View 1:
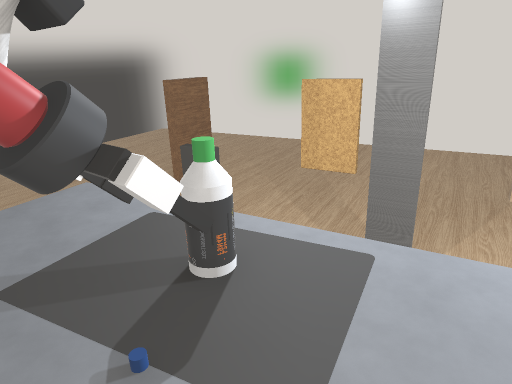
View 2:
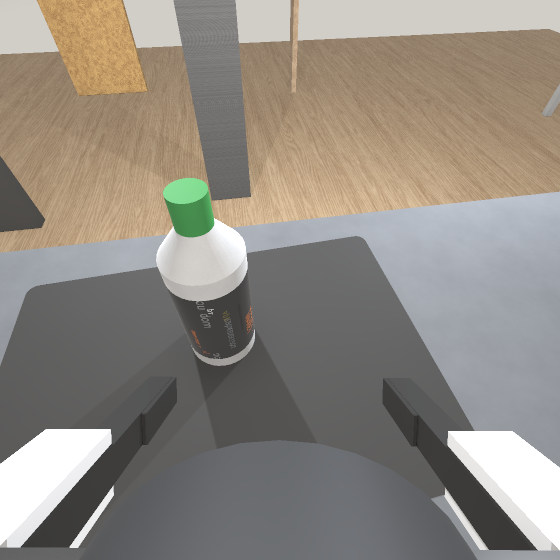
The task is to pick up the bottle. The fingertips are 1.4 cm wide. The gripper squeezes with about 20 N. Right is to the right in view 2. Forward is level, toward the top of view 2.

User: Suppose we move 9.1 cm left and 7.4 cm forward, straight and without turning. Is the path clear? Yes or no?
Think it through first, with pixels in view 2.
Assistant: Path of the gripper's tip: [279, 389] to [142, 279]
Height above the table: 13.7 cm to 13.7 cm
Nothing is in the way.
Answer: Yes
